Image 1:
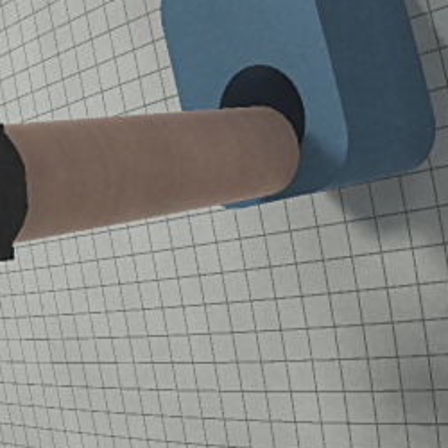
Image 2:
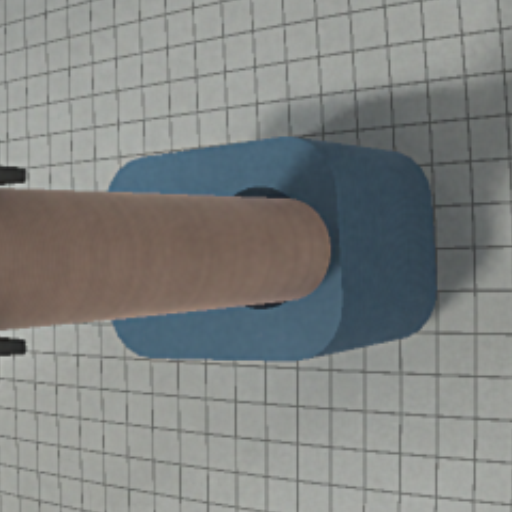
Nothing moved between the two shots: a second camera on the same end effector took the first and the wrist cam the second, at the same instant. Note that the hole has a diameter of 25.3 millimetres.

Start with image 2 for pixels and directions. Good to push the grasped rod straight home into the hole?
No. Move the grasped rod 7.3 mm to the far side. Then slide it straight in.
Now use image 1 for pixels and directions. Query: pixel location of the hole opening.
[260, 119]
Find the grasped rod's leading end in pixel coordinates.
[262, 151]
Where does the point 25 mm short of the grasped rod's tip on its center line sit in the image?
[190, 160]
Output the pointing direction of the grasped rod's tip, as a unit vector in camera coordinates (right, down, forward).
[0.78, -0.10, 0.62]
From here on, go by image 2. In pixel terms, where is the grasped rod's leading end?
[286, 249]
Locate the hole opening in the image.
[259, 247]
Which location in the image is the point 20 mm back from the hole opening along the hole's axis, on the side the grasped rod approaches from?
[200, 249]
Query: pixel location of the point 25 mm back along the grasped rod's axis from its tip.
[212, 252]
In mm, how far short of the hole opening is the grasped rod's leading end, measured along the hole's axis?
0.9 mm
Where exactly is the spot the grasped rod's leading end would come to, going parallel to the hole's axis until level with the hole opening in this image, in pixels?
[289, 249]
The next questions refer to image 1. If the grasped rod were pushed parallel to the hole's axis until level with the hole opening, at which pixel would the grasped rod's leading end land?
[264, 150]
